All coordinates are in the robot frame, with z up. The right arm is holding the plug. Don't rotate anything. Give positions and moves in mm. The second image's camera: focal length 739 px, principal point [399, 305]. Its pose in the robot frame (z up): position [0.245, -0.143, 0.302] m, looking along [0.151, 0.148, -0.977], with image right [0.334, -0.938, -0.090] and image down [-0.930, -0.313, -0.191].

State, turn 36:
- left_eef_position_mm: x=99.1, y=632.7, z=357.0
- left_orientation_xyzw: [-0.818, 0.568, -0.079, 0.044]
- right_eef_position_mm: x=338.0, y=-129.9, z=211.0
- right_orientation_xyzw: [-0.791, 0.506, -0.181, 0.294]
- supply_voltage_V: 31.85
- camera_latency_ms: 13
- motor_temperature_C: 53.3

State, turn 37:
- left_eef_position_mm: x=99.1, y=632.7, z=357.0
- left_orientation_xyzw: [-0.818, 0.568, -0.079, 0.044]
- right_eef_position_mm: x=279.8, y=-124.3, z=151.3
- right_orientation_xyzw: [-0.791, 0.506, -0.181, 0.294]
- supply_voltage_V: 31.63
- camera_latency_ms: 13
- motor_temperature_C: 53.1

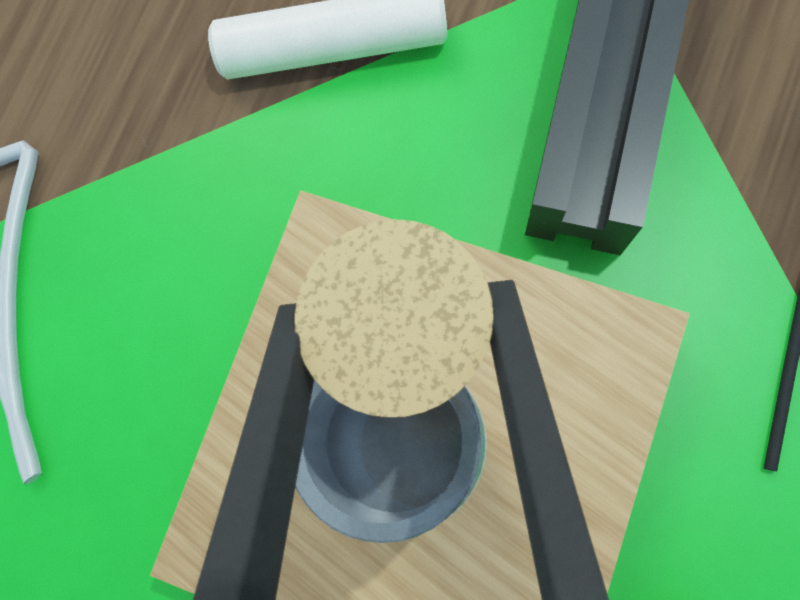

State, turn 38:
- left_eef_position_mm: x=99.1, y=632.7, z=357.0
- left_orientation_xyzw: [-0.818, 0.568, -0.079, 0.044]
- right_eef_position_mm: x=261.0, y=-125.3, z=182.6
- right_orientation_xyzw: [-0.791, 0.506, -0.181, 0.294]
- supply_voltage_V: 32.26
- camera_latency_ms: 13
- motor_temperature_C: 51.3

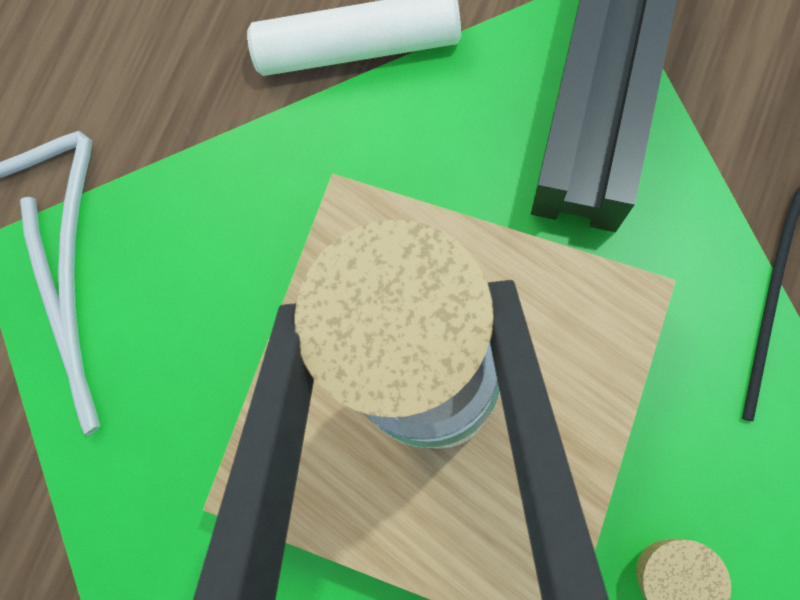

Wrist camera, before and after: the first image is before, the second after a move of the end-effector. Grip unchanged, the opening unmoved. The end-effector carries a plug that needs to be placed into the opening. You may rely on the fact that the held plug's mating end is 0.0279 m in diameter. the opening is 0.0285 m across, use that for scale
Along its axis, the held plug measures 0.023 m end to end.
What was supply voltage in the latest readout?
32.26 V
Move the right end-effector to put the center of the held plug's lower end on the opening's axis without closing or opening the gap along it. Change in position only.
x=-0.1, y=0.0, z=0.0
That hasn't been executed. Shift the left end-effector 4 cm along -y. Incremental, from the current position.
x=0.0, y=-40.0, z=0.0
